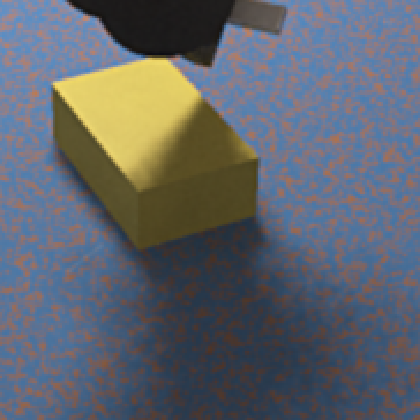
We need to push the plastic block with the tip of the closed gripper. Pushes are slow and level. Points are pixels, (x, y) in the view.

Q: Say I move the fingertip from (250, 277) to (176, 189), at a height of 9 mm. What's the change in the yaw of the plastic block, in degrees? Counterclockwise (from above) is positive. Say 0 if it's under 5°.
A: 0
